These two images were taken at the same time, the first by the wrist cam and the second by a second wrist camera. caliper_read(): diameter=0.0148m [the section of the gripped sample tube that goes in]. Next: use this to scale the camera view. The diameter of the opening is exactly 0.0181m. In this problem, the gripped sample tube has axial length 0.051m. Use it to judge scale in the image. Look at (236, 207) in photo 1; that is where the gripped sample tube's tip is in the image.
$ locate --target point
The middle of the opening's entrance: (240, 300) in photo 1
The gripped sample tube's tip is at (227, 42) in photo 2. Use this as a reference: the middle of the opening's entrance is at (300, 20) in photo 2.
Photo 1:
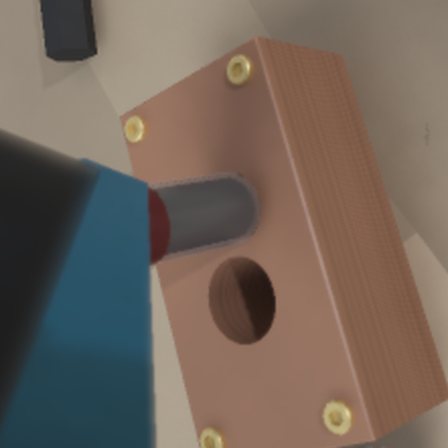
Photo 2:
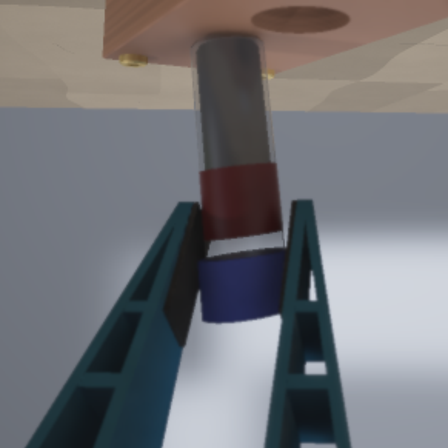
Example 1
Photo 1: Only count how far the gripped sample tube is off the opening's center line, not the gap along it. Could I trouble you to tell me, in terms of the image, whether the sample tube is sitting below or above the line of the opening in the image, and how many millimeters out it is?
Above, 19.1 mm

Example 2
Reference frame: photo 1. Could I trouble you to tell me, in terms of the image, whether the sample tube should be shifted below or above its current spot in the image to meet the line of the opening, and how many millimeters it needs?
Below, 19.1 mm

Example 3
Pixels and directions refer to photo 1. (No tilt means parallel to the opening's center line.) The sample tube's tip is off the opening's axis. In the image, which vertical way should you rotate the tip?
Down

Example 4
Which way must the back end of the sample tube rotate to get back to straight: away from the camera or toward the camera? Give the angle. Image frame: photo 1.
Toward the camera, 3°
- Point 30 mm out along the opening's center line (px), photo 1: (131, 323)
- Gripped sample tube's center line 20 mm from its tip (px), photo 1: (163, 221)
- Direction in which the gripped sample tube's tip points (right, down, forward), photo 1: [0.63, -0.07, 0.77]
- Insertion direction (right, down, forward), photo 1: [0.60, 0.02, 0.80]
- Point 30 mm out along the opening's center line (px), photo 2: (302, 188)
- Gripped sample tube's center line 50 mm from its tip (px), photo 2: (250, 304)
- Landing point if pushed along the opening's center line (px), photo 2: (227, 38)
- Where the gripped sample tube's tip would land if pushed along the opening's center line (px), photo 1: (238, 206)
